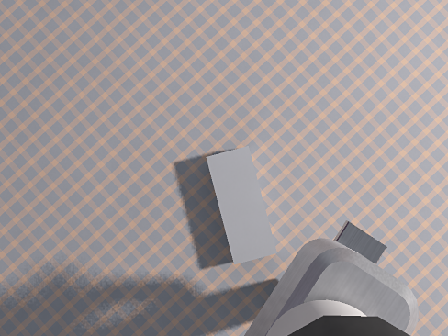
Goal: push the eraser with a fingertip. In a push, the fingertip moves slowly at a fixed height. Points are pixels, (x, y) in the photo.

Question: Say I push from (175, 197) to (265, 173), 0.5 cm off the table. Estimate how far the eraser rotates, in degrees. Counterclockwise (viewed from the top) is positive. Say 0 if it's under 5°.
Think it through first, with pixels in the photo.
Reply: In the photo, it goes mostly right.
The center of mass is at (241, 204).
The push's line passes above the center of mass.
Pushing right, above the center of mass, turns it clockwise.
Answer: -55
